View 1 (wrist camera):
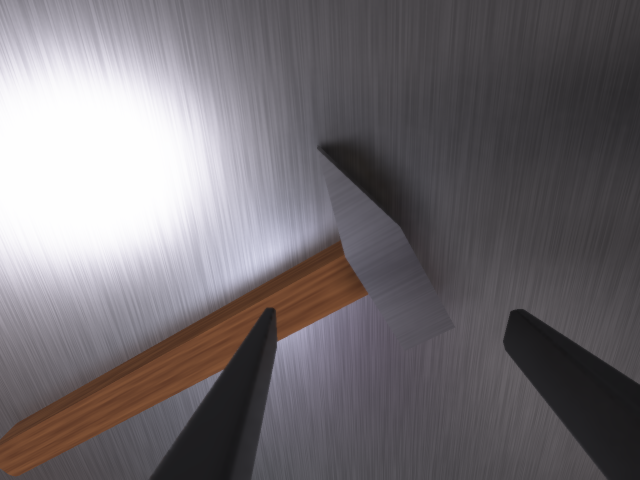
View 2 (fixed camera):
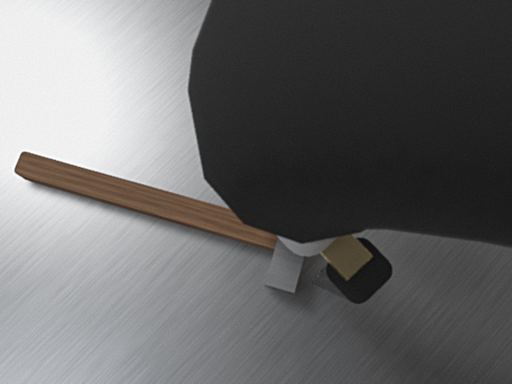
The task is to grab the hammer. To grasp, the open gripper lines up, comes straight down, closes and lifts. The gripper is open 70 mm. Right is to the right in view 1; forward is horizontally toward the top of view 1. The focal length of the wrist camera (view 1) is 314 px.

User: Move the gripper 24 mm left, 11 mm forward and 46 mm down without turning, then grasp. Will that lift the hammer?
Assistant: No.

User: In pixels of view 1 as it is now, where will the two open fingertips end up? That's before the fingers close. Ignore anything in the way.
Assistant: [234, 240] and [397, 240]

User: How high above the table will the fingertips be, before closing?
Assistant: 2 mm
